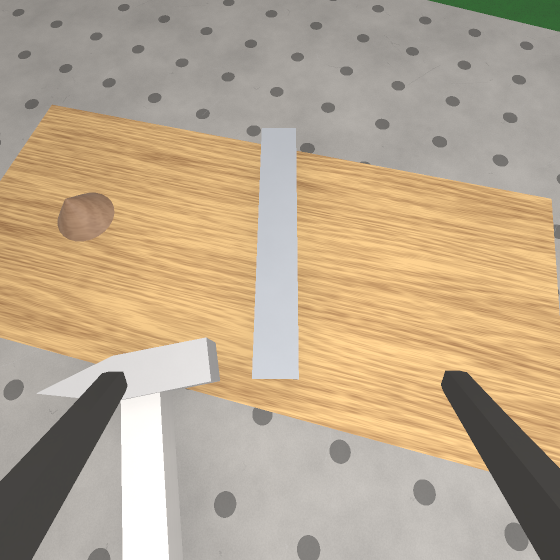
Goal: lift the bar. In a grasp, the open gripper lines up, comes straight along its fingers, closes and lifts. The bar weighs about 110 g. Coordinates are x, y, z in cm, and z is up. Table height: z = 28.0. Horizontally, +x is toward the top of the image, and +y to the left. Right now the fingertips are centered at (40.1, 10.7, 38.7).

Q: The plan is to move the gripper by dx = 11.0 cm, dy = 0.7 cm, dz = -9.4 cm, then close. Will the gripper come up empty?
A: No

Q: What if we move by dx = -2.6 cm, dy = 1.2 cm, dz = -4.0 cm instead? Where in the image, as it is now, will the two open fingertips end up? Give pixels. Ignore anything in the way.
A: (133, 440) and (379, 439)

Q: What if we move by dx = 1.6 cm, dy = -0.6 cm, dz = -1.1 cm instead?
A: (162, 337) and (436, 336)

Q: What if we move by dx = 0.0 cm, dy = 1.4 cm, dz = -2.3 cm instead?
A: (119, 378) and (380, 378)

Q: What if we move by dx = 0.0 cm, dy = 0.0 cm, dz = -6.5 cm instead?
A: (185, 378) and (382, 378)

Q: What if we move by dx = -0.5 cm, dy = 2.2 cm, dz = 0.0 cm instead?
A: (60, 392) and (381, 392)

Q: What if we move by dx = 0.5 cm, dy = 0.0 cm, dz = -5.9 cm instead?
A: (183, 369) and (384, 369)
